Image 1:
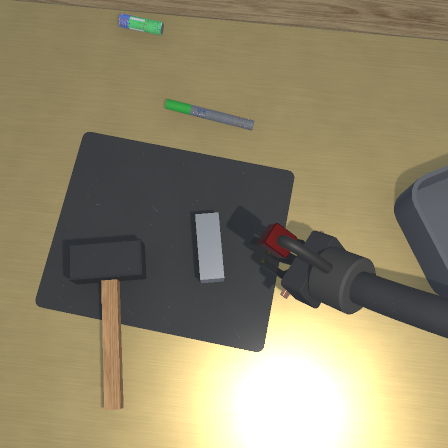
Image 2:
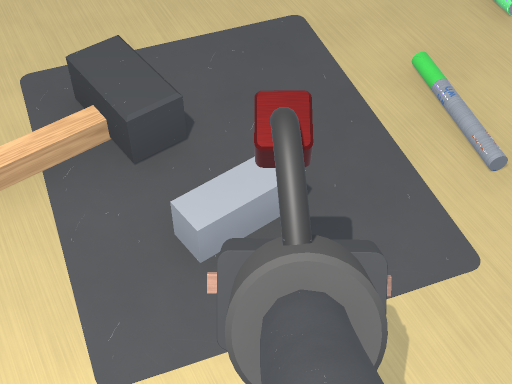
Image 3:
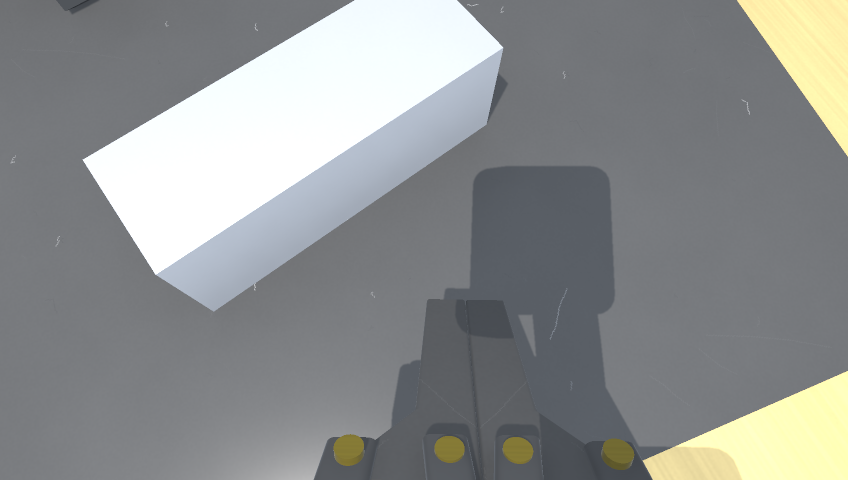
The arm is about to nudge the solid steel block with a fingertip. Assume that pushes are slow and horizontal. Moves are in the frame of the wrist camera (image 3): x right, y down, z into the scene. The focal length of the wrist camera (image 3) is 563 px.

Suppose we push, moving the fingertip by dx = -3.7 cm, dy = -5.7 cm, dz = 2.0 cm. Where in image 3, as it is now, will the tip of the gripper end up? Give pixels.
(312, 85)

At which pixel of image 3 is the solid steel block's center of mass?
(315, 139)

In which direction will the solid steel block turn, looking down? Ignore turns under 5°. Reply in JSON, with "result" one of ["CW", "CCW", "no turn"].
{"result": "CCW"}

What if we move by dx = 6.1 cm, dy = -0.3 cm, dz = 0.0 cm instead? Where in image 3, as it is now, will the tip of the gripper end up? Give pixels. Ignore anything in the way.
(742, 305)

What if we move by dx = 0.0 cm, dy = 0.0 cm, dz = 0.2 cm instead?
(462, 317)
